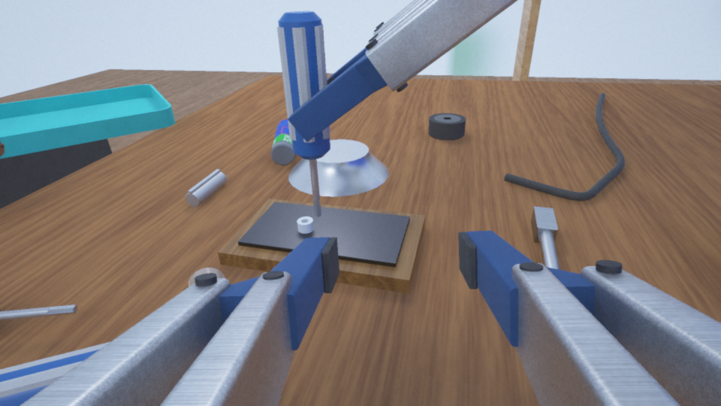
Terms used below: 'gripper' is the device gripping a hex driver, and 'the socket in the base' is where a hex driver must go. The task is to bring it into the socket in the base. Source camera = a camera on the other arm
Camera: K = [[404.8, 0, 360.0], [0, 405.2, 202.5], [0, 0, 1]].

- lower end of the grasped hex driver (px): (318, 215)
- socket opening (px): (305, 220)
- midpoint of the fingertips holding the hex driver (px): (307, 116)
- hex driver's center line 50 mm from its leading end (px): (309, 122)
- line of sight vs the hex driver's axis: 60°
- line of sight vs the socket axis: 59°
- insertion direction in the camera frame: [0.03, 0.88, 0.48]
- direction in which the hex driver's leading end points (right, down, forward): [0.03, 0.88, 0.48]
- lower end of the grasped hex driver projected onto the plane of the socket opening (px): (318, 221)

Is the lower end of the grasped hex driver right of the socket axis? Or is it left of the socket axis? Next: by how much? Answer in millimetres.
right, 7 mm

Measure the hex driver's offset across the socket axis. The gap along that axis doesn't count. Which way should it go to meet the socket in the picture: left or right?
Left

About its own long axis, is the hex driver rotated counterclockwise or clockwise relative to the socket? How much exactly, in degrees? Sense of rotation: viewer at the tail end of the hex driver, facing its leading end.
Can't tell exactly from this view: somewhere between 18° clockwise and 47° counterclockwise. A closer look or another angle would help.

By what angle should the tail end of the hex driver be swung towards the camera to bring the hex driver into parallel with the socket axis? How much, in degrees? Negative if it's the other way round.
0
